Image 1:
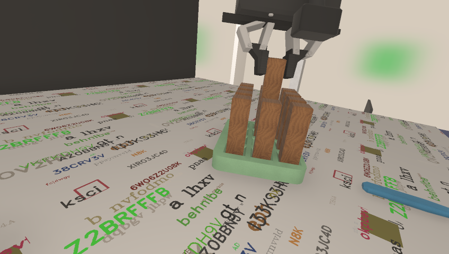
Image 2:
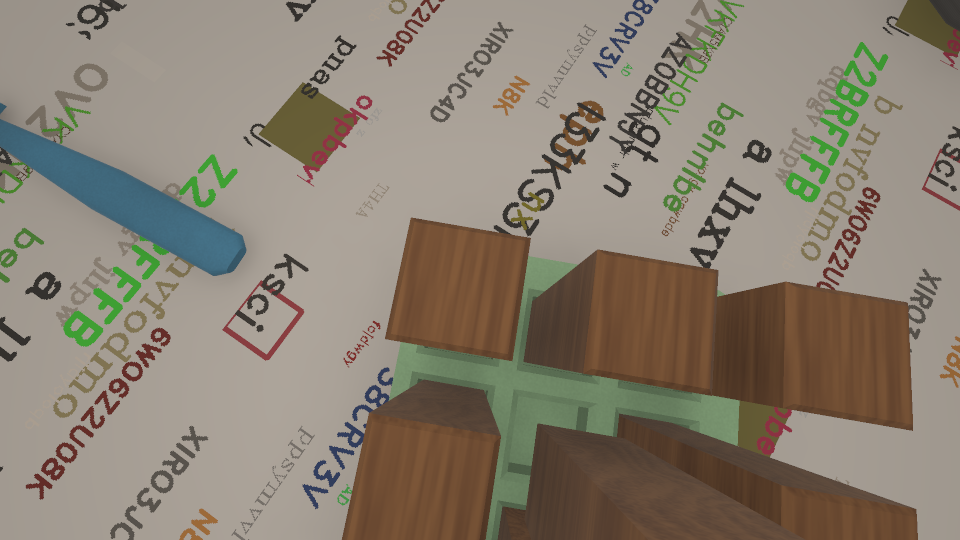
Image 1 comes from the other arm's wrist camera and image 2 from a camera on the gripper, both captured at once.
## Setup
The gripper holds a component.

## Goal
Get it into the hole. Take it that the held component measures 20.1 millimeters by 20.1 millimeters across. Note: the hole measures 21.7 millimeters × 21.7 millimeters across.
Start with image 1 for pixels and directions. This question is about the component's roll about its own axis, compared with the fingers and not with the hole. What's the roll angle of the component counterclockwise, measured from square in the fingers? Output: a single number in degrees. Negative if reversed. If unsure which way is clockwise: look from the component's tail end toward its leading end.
-10
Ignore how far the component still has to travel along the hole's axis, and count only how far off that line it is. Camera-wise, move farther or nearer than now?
Nearer
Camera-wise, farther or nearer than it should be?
Farther
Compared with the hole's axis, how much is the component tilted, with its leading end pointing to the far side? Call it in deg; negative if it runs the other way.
0
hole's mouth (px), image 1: (261, 142)
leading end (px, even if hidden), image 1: (264, 121)
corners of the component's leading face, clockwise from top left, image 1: (257, 118), (271, 120), (272, 125), (257, 122)
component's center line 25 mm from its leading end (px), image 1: (268, 102)
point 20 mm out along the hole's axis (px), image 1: (263, 128)
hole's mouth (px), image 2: (550, 440)
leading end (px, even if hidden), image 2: (574, 476)
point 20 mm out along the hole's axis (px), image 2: (565, 458)
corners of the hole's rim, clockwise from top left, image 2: (519, 396), (590, 409), (582, 486), (508, 473)
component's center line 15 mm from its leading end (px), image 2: (594, 500)
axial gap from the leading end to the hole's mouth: 29 mm
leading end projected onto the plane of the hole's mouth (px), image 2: (549, 447)
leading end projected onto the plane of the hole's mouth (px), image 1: (261, 142)
